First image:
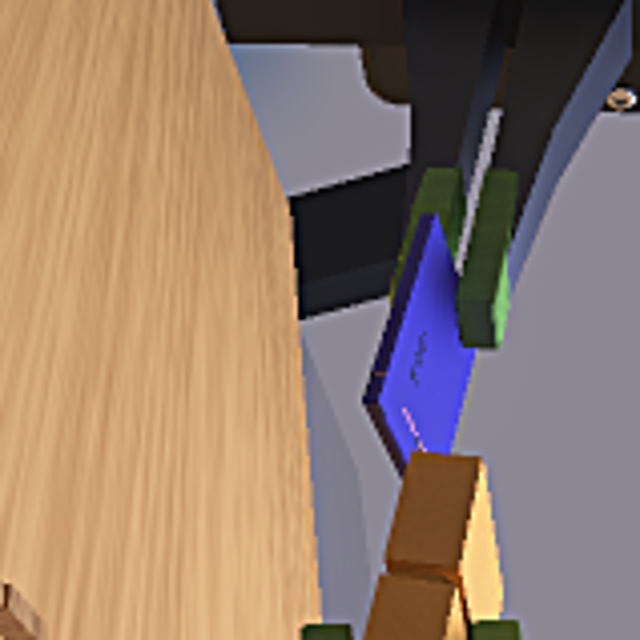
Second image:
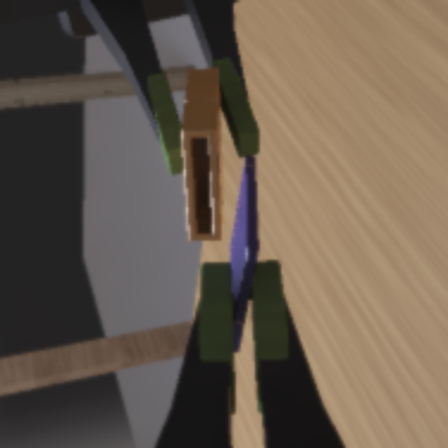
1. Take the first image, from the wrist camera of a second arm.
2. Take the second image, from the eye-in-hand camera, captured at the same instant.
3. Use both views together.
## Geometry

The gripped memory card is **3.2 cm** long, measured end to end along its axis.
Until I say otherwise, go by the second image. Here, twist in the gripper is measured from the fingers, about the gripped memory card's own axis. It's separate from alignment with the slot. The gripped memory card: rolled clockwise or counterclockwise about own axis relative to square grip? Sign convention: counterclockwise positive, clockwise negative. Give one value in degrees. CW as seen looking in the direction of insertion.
-10
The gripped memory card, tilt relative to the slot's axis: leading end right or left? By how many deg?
Right, 1 degree
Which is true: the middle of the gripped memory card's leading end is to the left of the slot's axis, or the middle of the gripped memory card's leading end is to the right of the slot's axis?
Right
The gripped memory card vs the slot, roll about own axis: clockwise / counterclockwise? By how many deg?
Clockwise, 9 degrees
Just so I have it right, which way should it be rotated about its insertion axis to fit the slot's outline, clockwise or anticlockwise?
Anticlockwise
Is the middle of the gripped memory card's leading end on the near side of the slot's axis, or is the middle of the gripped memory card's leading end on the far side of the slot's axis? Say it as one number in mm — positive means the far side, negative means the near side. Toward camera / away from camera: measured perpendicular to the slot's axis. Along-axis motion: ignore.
-0.8
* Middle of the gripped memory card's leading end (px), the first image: (399, 463)
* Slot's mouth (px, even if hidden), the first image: (460, 524)
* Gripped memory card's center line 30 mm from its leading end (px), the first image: (449, 286)
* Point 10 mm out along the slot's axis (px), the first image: (475, 454)
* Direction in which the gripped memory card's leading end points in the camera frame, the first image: [-0.25, 0.75, -0.62]
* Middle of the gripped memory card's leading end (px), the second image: (242, 202)
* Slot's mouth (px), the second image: (202, 187)
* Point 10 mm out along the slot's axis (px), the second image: (200, 212)
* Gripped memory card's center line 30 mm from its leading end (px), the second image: (243, 295)
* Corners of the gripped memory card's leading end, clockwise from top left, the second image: (245, 154), (255, 155), (239, 247), (229, 246)
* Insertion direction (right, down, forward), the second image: [0.03, -0.45, 0.89]
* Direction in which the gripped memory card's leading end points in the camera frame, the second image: [0.04, -0.46, 0.89]
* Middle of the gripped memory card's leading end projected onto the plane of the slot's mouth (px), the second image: (241, 185)
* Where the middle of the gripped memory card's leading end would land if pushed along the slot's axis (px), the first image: (386, 513)
